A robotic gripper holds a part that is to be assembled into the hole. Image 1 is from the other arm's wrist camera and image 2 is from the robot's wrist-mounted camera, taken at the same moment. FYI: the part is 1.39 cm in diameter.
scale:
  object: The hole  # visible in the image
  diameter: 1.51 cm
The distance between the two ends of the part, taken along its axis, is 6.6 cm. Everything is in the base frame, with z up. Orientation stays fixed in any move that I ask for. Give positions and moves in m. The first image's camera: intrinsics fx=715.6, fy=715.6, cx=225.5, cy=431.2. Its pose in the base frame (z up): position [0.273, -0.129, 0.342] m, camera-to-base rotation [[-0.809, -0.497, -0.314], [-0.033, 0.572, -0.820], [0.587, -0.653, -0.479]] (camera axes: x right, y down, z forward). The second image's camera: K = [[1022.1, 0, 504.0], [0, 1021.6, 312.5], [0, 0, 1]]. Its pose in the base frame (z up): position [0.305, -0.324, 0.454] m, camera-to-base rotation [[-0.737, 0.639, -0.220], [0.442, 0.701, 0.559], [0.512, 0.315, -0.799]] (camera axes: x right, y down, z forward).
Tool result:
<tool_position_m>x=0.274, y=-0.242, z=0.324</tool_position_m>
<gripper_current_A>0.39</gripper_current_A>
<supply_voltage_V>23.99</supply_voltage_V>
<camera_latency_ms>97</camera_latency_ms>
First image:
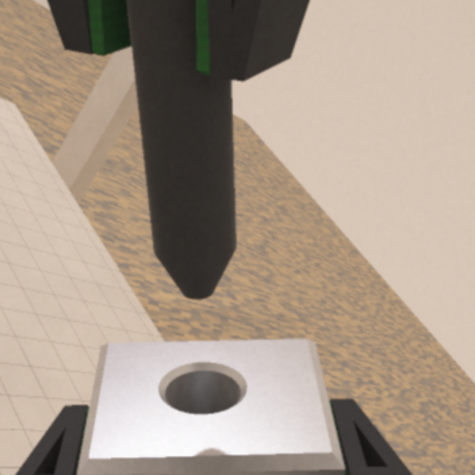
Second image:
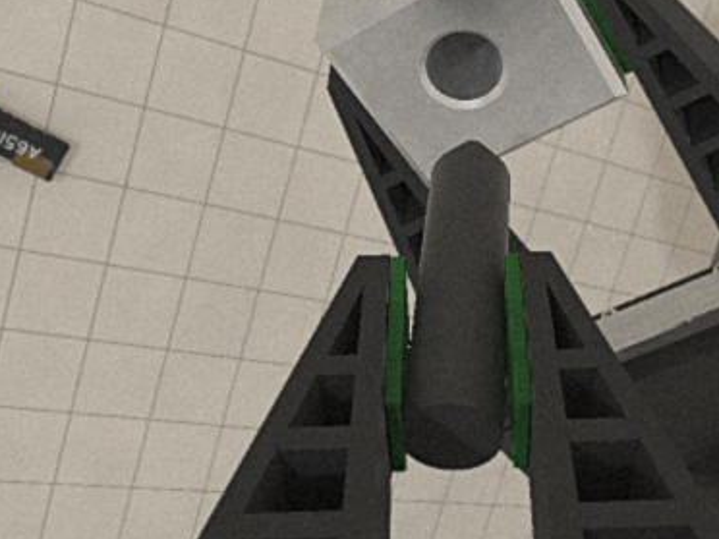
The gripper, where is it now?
x=0.274, y=-0.242, z=0.324

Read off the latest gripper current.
0.39 A

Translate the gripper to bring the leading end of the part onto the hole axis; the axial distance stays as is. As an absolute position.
x=0.274, y=-0.246, z=0.324
